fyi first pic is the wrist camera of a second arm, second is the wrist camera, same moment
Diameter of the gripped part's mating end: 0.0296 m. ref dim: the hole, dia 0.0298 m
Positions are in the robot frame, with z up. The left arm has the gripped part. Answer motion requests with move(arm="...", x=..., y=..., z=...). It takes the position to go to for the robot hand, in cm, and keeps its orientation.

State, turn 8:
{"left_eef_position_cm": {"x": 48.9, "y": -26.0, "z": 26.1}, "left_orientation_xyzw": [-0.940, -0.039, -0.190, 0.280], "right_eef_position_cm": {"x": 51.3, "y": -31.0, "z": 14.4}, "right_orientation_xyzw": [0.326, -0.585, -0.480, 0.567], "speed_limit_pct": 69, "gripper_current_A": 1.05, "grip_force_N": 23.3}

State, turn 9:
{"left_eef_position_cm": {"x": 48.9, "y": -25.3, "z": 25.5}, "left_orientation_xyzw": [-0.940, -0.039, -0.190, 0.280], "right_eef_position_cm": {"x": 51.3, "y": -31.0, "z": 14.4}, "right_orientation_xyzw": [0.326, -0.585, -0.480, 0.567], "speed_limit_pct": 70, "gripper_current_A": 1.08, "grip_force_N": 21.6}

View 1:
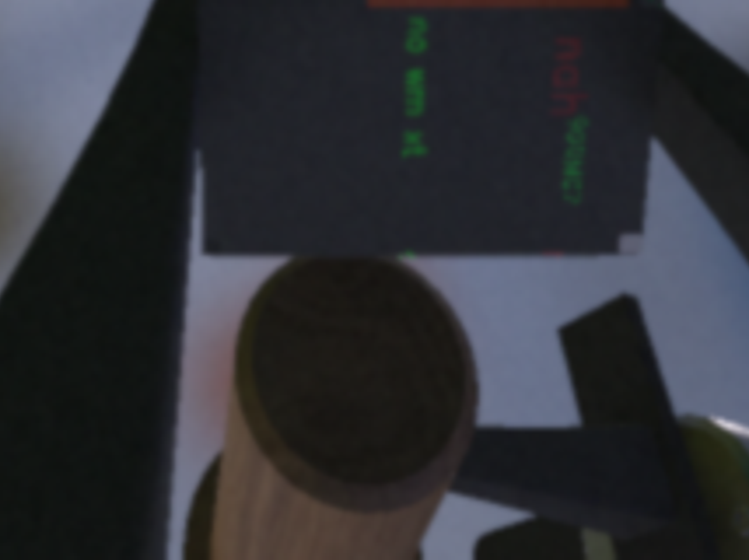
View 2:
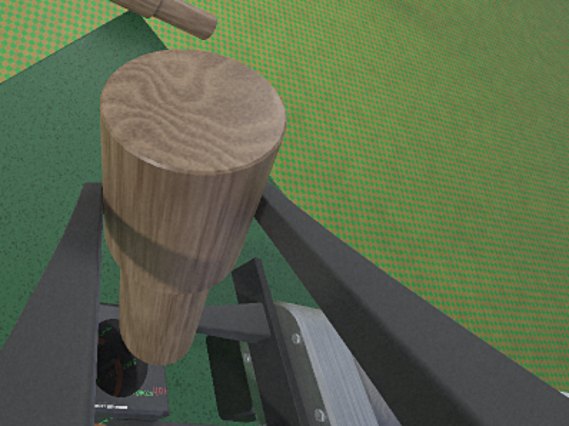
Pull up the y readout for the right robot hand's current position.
-31.0

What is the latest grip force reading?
21.6 N
